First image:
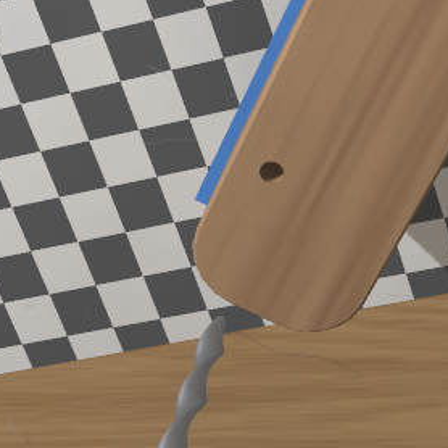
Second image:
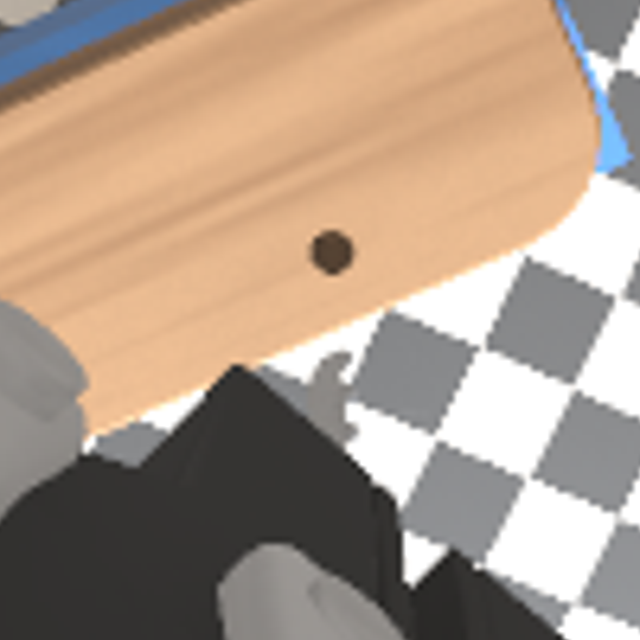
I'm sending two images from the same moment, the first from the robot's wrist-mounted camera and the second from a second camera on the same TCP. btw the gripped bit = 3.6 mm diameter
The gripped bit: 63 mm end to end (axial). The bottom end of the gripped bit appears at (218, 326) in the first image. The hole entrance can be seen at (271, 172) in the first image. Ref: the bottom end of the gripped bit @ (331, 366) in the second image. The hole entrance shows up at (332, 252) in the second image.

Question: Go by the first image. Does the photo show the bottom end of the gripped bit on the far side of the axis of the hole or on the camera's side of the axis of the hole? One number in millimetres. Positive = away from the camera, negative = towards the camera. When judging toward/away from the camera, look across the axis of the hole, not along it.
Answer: -0.2

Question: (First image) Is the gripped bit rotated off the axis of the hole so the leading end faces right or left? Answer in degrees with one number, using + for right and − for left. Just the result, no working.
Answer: 0

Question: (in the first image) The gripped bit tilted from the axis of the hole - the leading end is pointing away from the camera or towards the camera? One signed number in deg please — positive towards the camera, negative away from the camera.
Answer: 0
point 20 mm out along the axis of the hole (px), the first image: (246, 239)
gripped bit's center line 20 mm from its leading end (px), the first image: (178, 437)
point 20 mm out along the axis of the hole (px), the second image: (334, 304)
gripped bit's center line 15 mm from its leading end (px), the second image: (333, 426)
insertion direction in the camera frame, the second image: [0.00, -0.23, 0.97]
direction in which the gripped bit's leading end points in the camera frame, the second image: [0.00, -0.23, 0.97]
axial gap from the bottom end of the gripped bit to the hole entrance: 40.4 mm
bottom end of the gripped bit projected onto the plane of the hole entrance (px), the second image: (327, 249)
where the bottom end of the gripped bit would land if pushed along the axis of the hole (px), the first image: (274, 172)
